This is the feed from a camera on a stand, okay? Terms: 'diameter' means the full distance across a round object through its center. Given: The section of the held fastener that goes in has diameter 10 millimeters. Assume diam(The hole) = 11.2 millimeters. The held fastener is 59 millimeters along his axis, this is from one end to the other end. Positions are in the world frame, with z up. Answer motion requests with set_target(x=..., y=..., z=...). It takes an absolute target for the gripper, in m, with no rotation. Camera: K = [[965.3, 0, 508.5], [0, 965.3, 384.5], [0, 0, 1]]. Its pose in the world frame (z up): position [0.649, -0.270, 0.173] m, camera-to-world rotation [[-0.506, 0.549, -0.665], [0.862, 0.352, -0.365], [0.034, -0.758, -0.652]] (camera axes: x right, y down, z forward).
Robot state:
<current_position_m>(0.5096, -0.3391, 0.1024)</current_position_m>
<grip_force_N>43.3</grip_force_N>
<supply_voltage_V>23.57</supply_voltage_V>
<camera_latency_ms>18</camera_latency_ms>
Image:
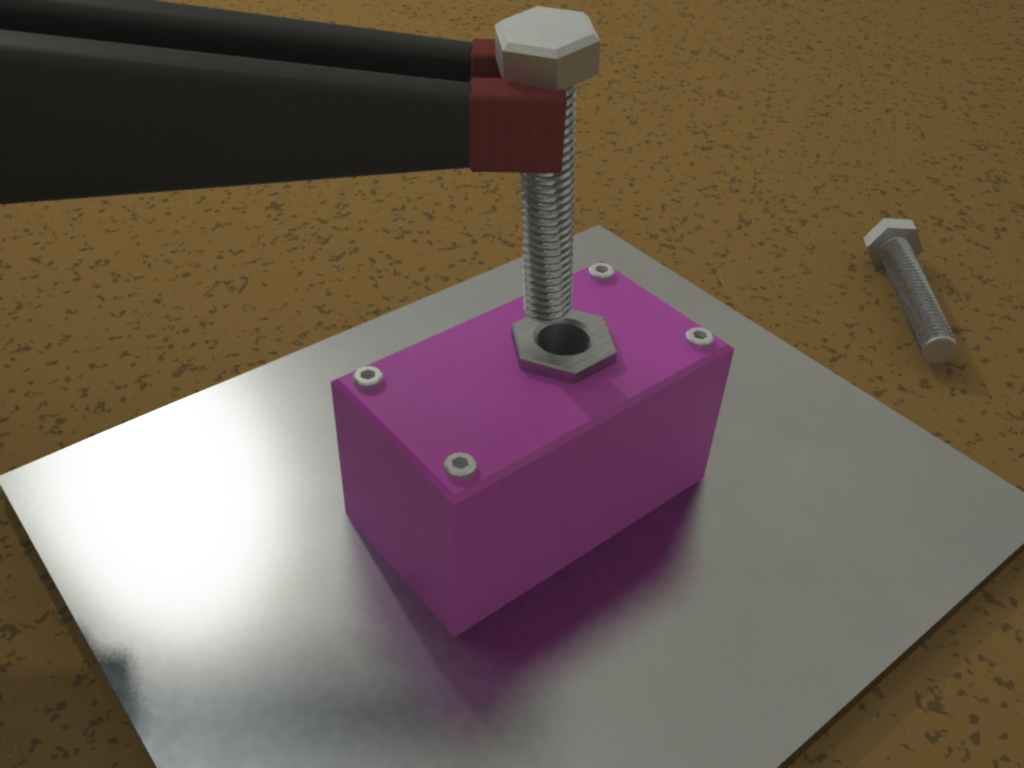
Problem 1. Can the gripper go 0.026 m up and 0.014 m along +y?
set_target(x=0.5096, y=-0.3251, z=0.1284)
